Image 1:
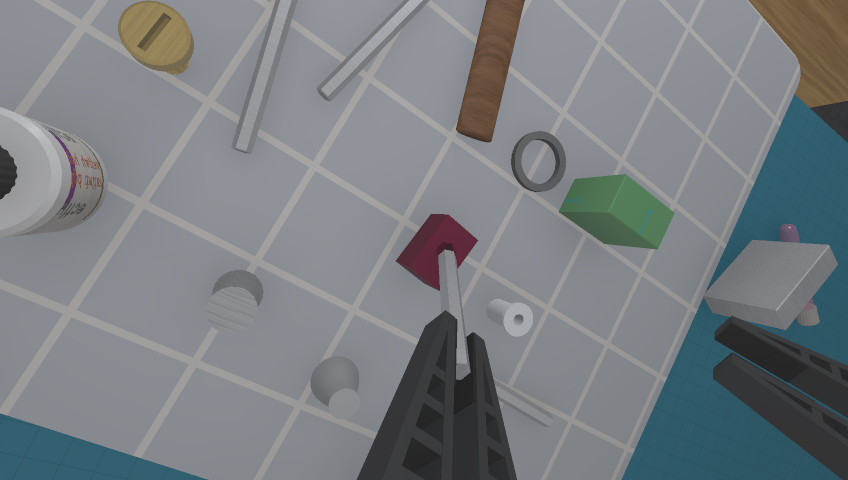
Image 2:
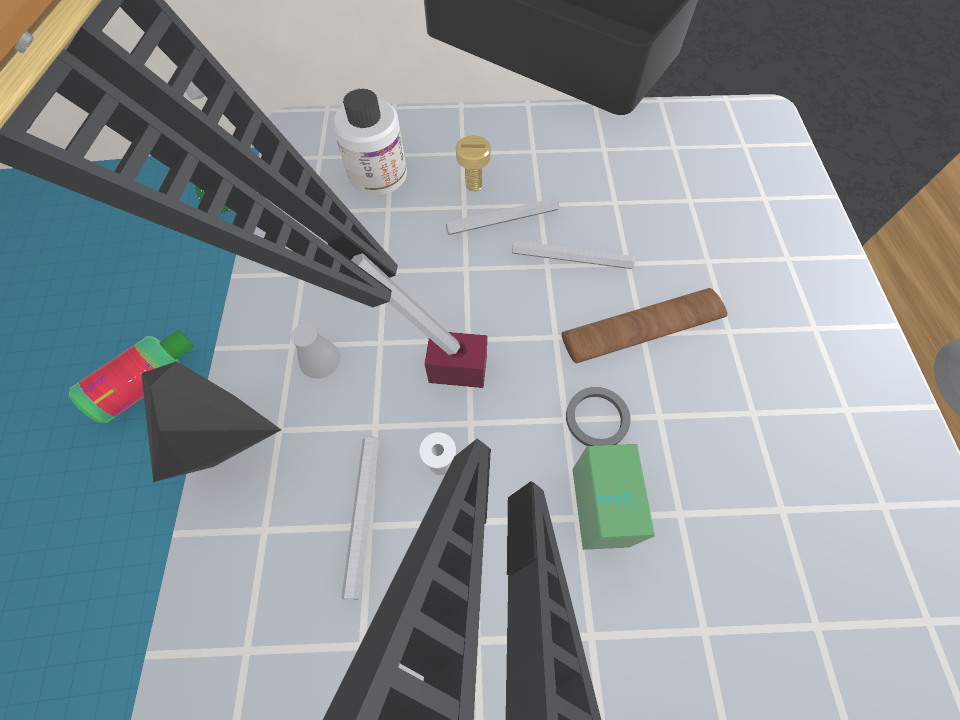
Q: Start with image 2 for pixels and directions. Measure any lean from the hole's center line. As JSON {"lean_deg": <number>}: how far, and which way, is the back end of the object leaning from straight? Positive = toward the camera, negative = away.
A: {"lean_deg": -7.1}
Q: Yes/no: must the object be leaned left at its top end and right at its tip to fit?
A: no
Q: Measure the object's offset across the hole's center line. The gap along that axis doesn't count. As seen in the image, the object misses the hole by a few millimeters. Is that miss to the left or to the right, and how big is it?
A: To the left, 1.9 mm
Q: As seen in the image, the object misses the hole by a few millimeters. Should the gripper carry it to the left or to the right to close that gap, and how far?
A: To the right, 1.9 mm
